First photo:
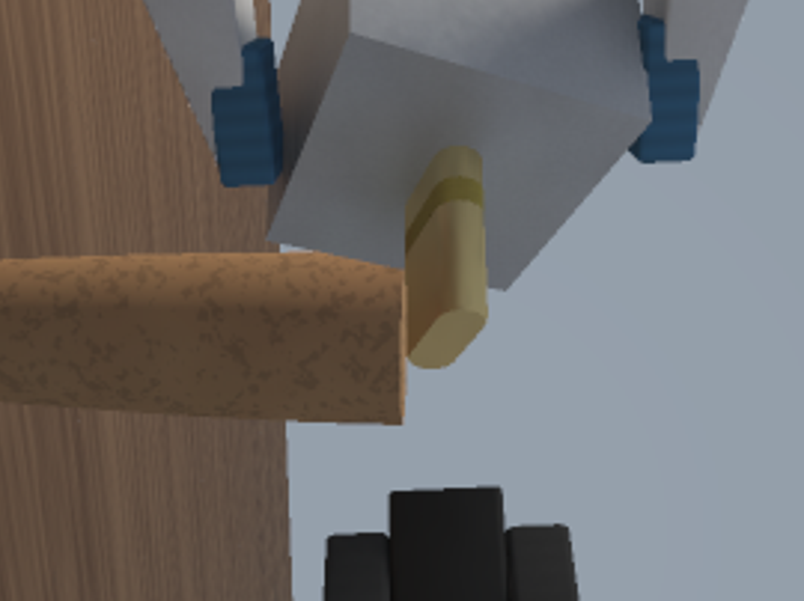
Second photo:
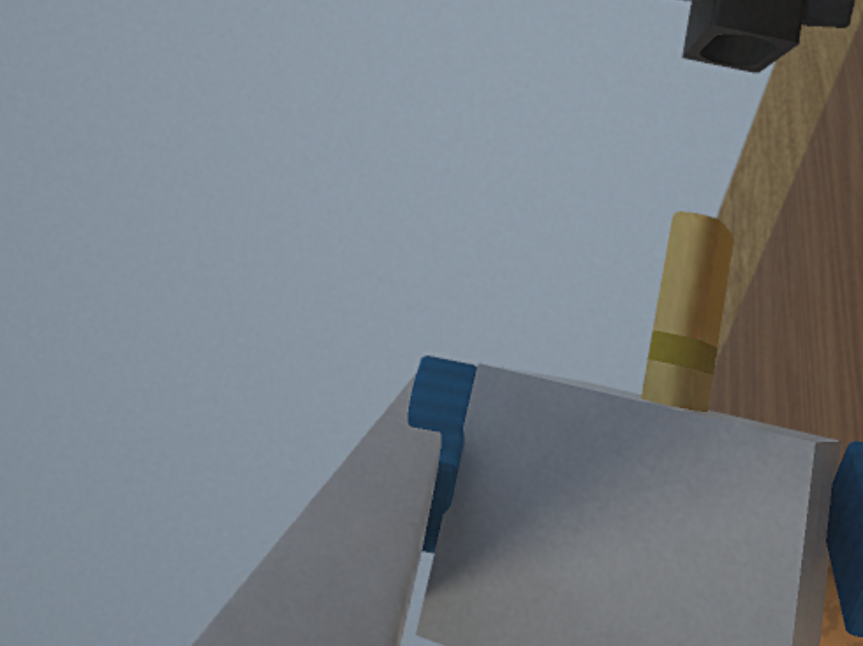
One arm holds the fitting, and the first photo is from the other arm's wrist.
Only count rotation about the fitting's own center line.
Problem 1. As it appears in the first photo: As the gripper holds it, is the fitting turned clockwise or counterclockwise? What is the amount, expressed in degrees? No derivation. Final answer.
Clockwise, 23.8 degrees
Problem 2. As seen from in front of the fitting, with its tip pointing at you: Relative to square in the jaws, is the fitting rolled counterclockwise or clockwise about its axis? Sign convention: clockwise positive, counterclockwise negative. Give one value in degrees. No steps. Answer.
23.8
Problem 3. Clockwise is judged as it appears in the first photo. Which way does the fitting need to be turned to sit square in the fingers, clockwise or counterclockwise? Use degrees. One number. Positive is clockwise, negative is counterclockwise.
-23.8
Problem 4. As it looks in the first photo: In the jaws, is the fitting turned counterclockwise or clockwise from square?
Clockwise
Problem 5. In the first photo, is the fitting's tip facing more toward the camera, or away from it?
Toward
